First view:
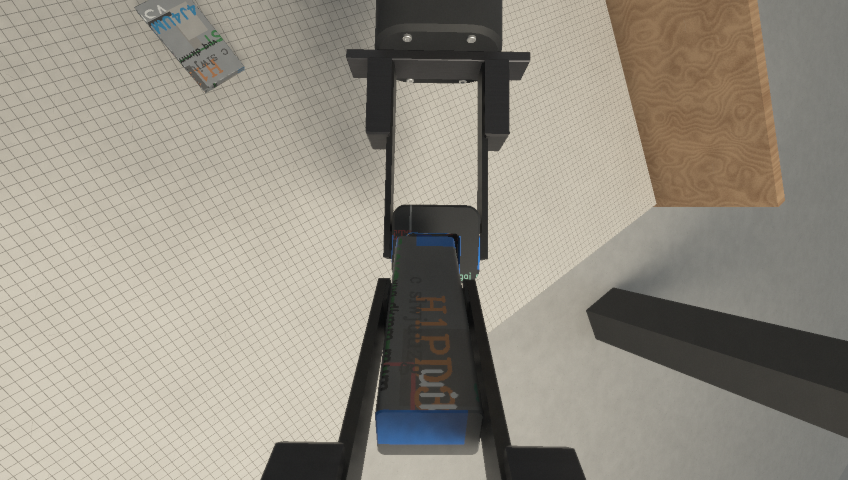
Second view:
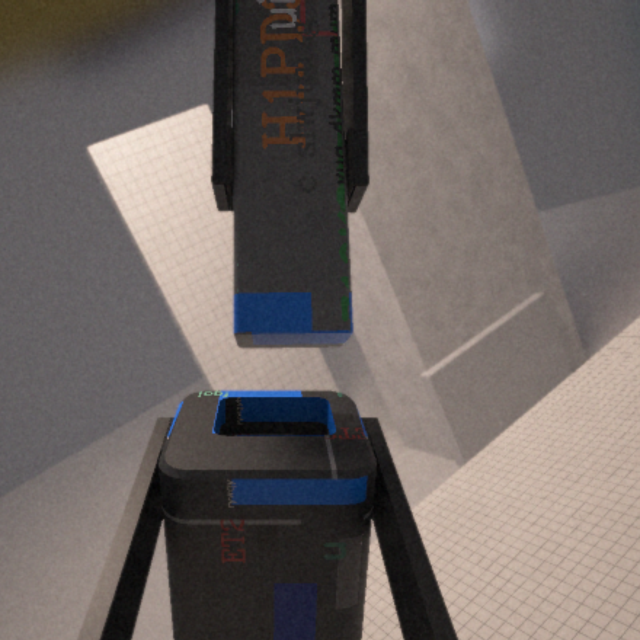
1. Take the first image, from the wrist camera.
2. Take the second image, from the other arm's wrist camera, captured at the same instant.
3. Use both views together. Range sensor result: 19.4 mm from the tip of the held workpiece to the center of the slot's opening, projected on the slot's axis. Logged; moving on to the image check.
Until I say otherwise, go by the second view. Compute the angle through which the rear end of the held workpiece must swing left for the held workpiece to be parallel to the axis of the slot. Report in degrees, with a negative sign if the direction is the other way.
-2

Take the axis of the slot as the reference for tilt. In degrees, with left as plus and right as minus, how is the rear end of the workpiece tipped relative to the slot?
+2°

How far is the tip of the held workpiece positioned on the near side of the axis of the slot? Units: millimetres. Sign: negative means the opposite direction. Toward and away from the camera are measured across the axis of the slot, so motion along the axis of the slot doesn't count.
-0.2

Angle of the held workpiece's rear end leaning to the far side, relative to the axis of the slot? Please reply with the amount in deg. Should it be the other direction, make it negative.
30

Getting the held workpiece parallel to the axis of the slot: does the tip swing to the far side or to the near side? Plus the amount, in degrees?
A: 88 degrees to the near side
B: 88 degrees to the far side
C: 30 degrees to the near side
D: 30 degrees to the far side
D

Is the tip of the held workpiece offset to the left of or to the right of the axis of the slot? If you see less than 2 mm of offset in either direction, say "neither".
Right

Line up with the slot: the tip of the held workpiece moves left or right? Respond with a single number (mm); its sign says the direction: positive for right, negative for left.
-4.1
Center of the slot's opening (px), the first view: x=432, y=252
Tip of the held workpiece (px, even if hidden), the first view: x=425, y=253
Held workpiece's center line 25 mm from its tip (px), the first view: x=425, y=284
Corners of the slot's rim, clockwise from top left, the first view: x=405, y=232, x=460, y=233, x=459, y=272, x=405, y=271
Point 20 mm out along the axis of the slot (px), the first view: x=433, y=253
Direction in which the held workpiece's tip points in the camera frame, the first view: [-0.01, -0.49, 0.87]
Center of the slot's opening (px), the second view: x=274, y=415
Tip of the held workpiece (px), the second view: x=292, y=341
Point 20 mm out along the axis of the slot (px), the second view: x=274, y=338
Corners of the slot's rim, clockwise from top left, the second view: x=220, y=397, x=327, y=397, x=337, y=436, x=212, y=436
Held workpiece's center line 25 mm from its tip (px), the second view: x=289, y=240
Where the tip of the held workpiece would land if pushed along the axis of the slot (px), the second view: x=290, y=414
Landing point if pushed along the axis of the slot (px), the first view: x=424, y=252

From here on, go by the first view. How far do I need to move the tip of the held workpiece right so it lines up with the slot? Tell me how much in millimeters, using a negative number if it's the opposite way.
4.1

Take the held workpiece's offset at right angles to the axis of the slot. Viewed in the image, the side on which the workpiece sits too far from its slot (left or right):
Left

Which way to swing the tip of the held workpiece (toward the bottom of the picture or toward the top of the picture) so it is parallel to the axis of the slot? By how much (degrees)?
Down, 30 degrees

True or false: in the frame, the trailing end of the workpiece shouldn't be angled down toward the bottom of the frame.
True
